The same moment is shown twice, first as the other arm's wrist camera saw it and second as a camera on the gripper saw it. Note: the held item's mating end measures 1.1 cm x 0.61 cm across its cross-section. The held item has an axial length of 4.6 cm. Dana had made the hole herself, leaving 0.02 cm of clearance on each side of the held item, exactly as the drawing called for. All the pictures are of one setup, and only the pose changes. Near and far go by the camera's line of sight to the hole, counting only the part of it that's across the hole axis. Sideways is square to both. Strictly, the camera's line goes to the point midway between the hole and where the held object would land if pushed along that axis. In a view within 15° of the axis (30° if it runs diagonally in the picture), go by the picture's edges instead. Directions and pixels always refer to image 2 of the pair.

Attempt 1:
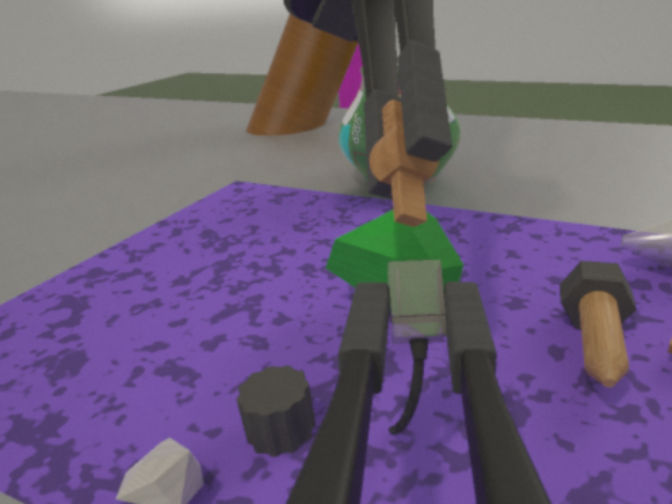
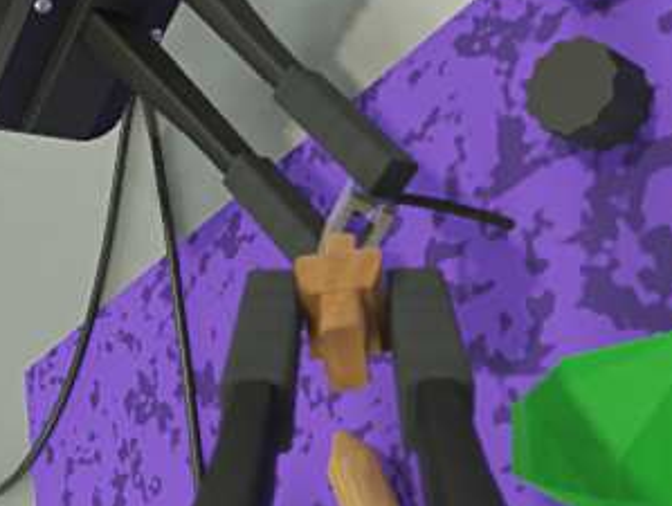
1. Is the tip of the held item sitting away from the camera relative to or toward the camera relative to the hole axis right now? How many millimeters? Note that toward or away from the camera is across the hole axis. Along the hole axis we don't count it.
toward, 1 mm
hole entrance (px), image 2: (355, 235)
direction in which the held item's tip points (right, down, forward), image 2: [0.03, -0.34, 0.94]

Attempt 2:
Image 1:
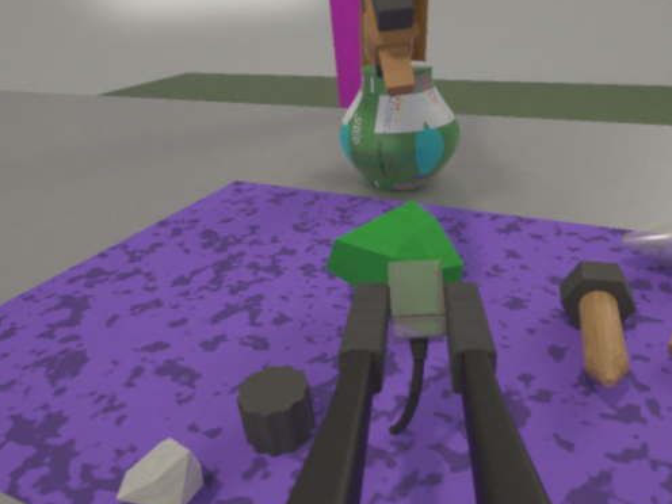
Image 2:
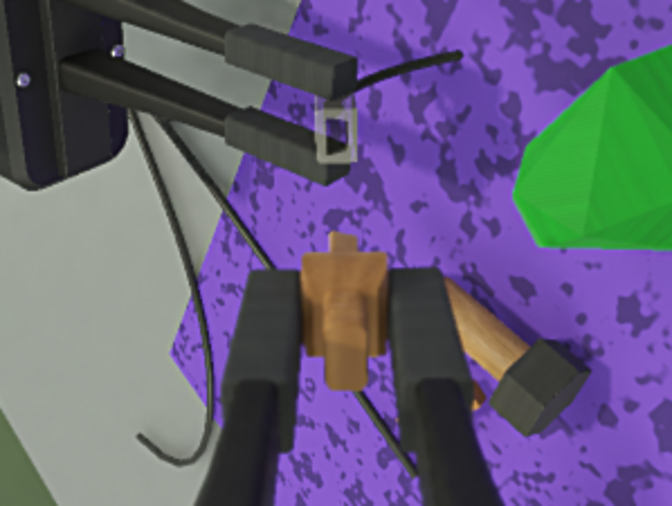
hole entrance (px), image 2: (337, 136)
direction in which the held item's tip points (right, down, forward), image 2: [0.03, -0.34, 0.94]

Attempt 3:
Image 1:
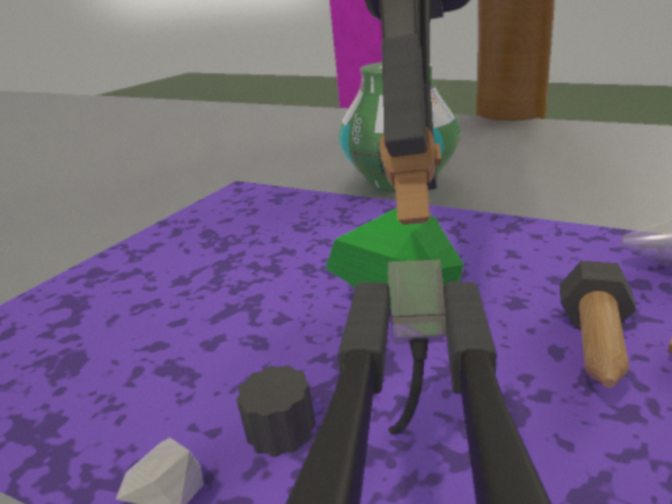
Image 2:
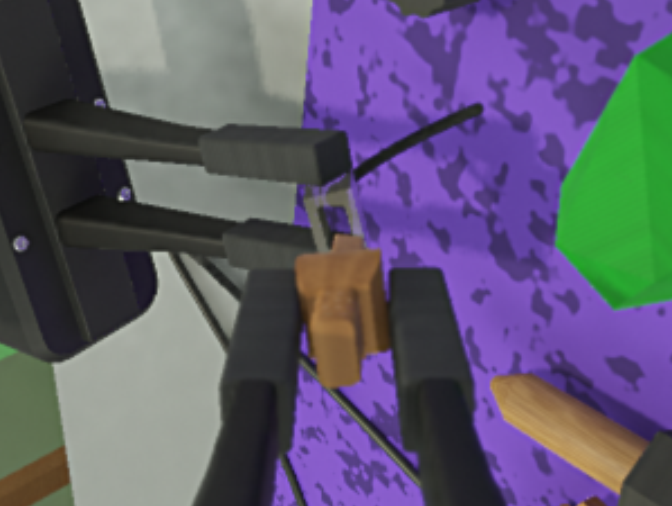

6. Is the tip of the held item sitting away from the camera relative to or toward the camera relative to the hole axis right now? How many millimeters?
away, 1 mm
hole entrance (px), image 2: (335, 226)
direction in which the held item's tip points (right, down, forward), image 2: [0.10, -0.31, 0.95]

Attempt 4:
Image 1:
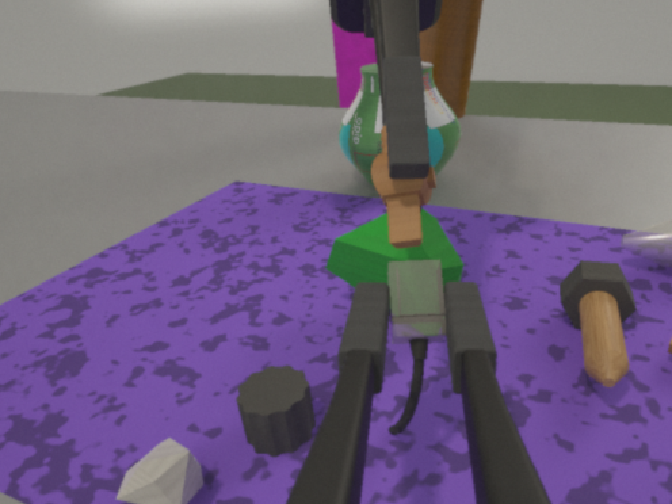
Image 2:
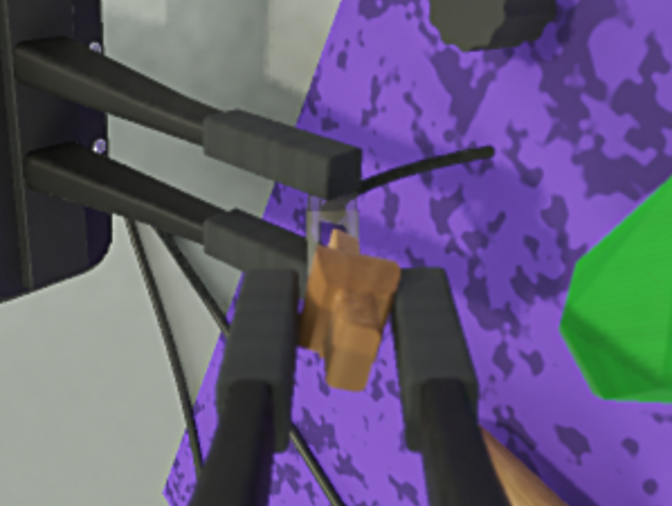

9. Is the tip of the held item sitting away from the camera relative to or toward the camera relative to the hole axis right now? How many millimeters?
toward, 1 mm
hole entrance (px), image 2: (332, 245)
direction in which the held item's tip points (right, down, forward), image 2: [-0.01, -0.34, 0.94]

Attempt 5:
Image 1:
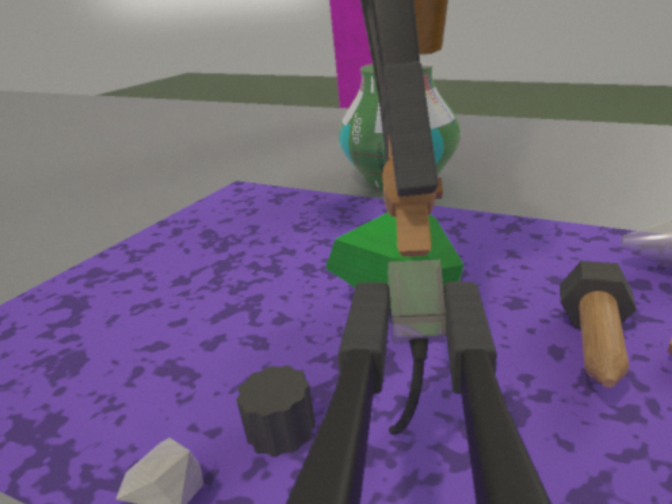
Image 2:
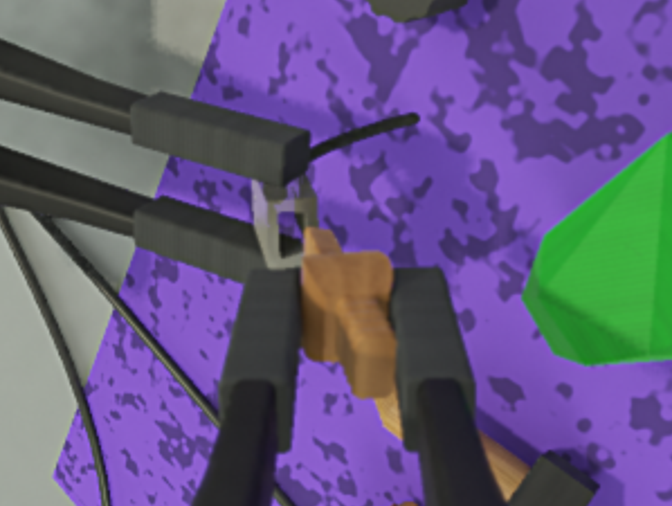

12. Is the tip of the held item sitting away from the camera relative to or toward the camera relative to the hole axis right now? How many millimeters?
away, 3 mm
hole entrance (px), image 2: (293, 233)
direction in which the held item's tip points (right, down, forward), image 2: [-0.20, -0.40, 0.89]

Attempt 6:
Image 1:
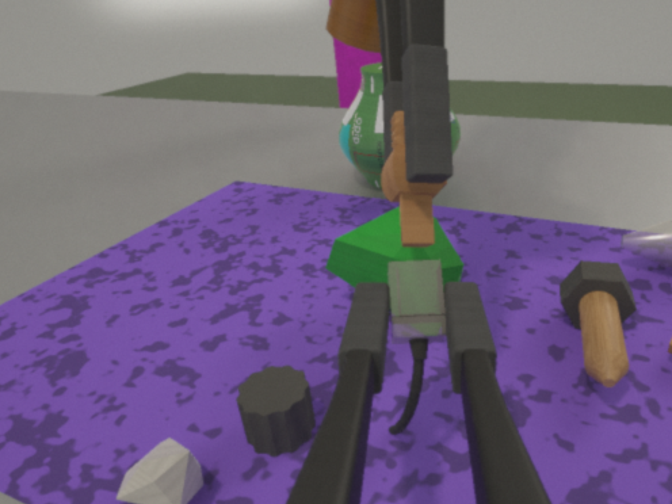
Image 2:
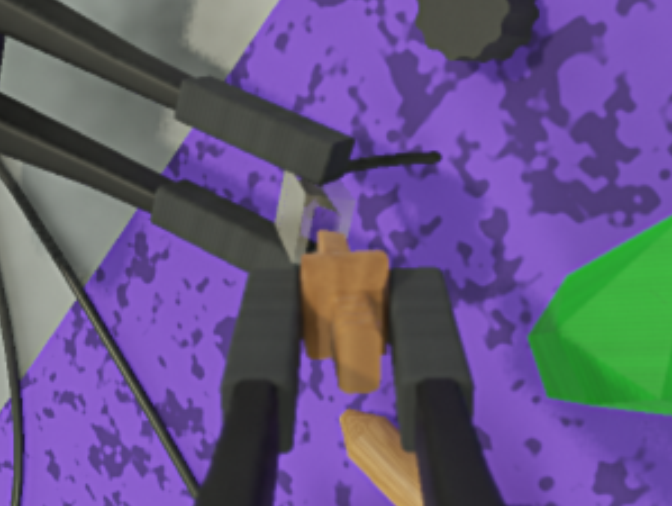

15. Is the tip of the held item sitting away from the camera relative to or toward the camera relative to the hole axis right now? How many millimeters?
away, 2 mm
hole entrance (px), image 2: (323, 232)
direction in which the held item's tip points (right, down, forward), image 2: [-0.07, -0.36, 0.93]
